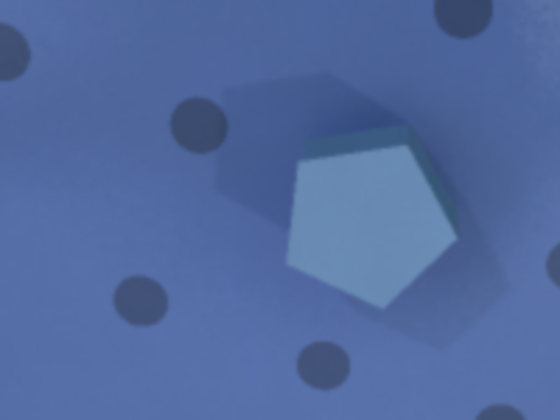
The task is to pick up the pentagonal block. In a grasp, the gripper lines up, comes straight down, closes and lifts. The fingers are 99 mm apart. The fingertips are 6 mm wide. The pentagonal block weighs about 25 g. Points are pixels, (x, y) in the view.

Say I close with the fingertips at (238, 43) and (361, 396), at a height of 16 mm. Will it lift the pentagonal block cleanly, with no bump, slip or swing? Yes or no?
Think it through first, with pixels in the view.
Way in: clear.
The fingers overlap it by 6 mm from their tips.
They meet a corner or a slope.
That's too steep for friction to hold.
Answer: No
